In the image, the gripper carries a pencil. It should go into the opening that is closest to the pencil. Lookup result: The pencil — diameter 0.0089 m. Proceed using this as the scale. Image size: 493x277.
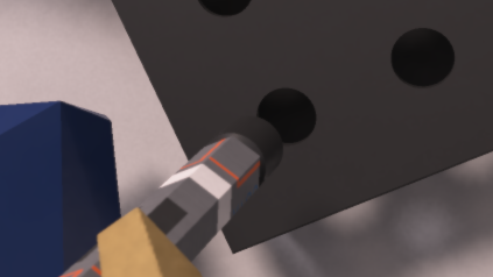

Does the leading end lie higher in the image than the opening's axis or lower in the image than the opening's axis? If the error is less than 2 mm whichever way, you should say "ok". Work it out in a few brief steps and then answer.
Leading end at (254, 144), opening at (286, 116)
Gap along the axis ≈ 24.7 mm
Pushed straight in, it lands at (275, 113)
Its miss has a component of 2.8 px up in the image
Scale that way ≈ 6.16 px/mm
Offset = 2.8 / 6.16 = 0.5 mm
Answer: ok

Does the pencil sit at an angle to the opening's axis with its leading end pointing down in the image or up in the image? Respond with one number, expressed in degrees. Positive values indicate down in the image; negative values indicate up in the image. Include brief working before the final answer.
Leading end at (254, 144)
30 mm back along its center line: (176, 221)
If it were straight, that would be at (218, 194)
The difference has a component of 31.4 px down in the image
At about 8.24 px/mm, that's 31.4 / 8.24 = 3.8 mm
Its rear end leans asin(3.8 / 30) = 7° that way, so its leading end points up in the image
Answer: -7

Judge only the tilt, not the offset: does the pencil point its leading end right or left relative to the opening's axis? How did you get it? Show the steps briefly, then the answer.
Leading end at (254, 144)
30 mm back along its center line: (176, 221)
If it were straight, that would be at (218, 194)
The difference has a component of 42.6 px left
At about 8.41 px/mm, that's 42.6 / 8.41 = 5.1 mm
Its rear end leans asin(5.1 / 30) = 10° that way, so its leading end points right
Answer: right

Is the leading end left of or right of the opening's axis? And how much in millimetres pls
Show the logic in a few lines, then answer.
Leading end at (254, 144), opening at (286, 116)
Gap along the axis ≈ 24.7 mm
Pushed straight in, it lands at (275, 113)
Its miss has a component of 10.4 px left
Scale that way ≈ 6.34 px/mm
Offset = 10.4 / 6.34 = 1.6 mm
Answer: left, 1.6 mm
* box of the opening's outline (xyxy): [256, 87, 316, 145]
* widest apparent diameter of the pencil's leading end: 50 px
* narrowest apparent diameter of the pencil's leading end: 44 px
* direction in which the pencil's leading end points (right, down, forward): [0.46, -0.24, 0.86]
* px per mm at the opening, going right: 6.4
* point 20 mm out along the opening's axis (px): (270, 141)
